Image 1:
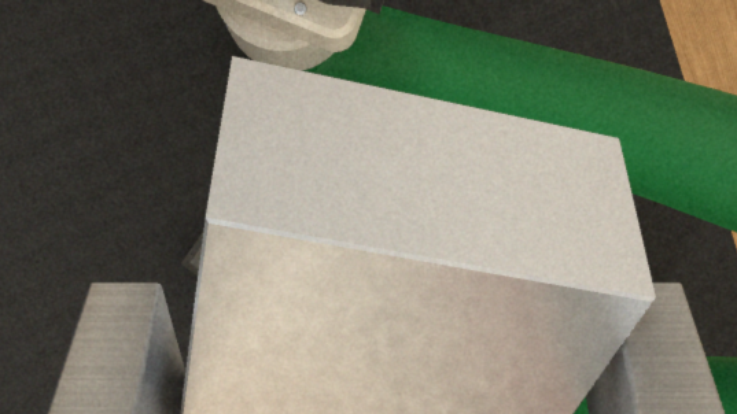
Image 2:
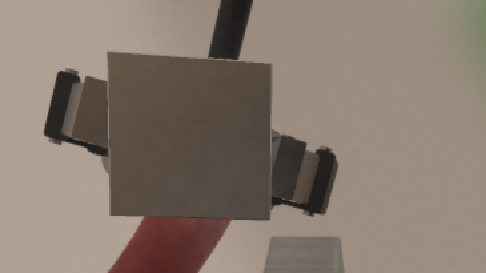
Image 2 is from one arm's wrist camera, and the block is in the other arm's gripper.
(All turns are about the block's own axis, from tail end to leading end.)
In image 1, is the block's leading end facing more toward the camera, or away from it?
away

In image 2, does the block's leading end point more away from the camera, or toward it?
toward

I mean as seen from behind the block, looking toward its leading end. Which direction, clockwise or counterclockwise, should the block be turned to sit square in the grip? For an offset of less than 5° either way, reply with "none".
counterclockwise

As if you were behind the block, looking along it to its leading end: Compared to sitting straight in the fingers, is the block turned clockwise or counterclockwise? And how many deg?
14° clockwise
